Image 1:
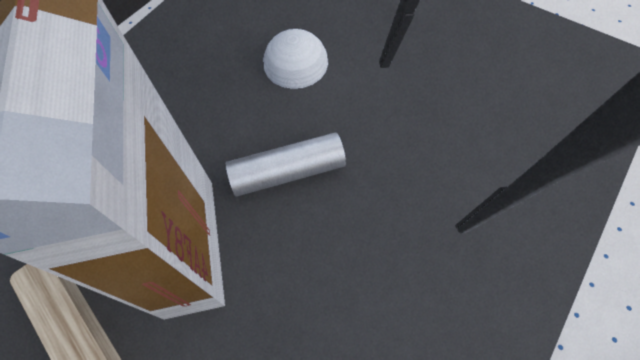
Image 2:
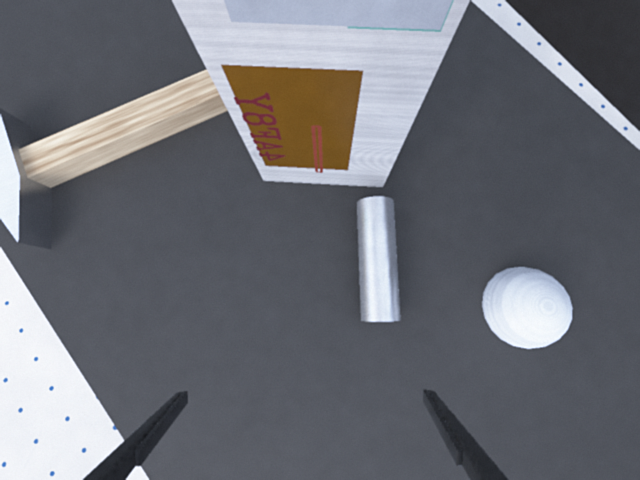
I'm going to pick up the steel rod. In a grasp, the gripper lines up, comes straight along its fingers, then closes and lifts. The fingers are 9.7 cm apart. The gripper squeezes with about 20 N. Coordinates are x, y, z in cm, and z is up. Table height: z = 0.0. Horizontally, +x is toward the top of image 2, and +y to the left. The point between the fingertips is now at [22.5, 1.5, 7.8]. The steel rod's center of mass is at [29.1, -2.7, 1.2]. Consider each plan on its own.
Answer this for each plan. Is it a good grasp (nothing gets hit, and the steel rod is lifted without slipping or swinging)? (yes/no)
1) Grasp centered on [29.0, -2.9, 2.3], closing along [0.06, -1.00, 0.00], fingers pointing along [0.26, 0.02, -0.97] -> no
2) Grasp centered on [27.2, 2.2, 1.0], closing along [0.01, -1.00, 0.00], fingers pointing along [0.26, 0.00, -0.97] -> no
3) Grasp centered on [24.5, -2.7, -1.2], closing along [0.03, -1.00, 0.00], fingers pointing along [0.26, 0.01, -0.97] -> no
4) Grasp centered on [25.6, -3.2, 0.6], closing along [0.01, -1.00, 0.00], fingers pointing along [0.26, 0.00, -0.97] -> yes
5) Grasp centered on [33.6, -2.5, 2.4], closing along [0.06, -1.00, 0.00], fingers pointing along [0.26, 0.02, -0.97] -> no
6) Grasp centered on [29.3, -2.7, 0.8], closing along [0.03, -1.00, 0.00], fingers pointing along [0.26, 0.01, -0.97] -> yes
